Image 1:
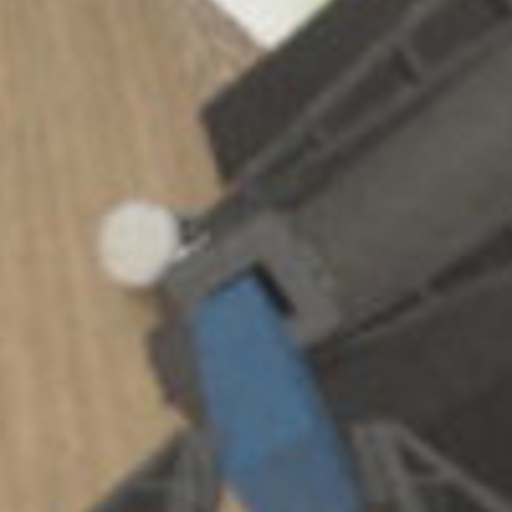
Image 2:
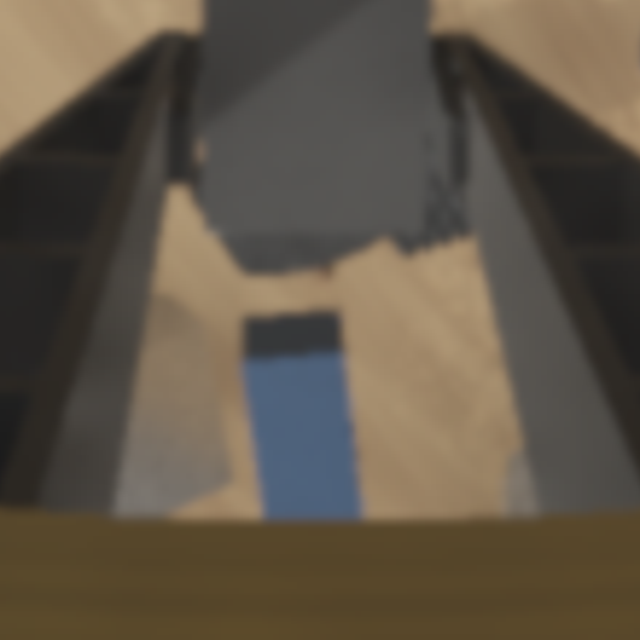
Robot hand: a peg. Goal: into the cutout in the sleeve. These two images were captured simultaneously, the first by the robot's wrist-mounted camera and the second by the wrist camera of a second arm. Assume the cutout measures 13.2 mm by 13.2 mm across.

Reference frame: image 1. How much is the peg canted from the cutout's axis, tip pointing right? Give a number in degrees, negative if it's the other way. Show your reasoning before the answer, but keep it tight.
Tip at [239, 322]
50 mm back along its center line: [270, 416]
If it were straight, that would be at [234, 393]
The difference has a component of 35.6 px right
At about 7.11 px/mm, that's 35.6 / 7.11 = 5.0 mm
Its rear end leans asin(5.0 / 50) = 6° that way, so its tip points left
Answer: -6
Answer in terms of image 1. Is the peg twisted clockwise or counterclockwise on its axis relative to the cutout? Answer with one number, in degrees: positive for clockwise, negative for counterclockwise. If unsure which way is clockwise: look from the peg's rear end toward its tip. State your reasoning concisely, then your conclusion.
Across its tip, its midline runs from [209, 341] to [269, 302]
Matched to the cutout, that would run from [209, 341] to [269, 302]
So it's rolled about 0°
Answer: 0
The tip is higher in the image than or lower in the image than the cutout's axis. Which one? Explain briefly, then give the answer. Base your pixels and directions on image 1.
Tip at [239, 322], cutout at [252, 305]
Gap along the axis ≈ 21.4 mm
Pushed straight in, it lands at [240, 299]
Its miss has a component of 6.4 px up in the image
Scale that way ≈ 5.15 px/mm
Offset = 6.4 / 5.15 = 1.2 mm
Answer: Higher
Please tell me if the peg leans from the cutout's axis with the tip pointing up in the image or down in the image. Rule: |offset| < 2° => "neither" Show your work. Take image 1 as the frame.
Tip at [239, 322]
50 mm back along its center line: [270, 416]
If it were straight, that would be at [234, 393]
The difference has a component of 23.1 px down in the image
At about 6.8 px/mm, that's 23.1 / 6.8 = 3.4 mm
Its rear end leans asin(3.4 / 50) = 4° that way, so its tip points up in the image
Answer: Up
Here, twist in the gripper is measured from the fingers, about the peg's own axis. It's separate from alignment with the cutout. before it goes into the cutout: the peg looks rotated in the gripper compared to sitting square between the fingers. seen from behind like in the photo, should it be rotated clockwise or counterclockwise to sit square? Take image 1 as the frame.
clockwise
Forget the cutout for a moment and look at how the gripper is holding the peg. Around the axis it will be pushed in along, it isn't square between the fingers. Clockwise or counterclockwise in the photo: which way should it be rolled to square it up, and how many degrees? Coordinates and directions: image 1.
clockwise, 31 degrees
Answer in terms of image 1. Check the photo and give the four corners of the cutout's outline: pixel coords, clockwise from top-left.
[204, 295], [262, 258], [300, 315], [242, 352]
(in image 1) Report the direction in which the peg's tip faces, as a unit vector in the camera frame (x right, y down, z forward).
[-0.10, -0.08, 0.99]
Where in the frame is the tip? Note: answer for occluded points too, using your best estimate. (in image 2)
[291, 333]
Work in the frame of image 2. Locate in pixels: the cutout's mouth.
[312, 189]
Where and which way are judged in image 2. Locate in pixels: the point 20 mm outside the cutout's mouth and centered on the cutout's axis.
[310, 329]
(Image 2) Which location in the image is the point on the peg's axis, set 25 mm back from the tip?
[312, 492]
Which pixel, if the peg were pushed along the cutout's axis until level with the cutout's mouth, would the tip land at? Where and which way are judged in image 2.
[293, 185]
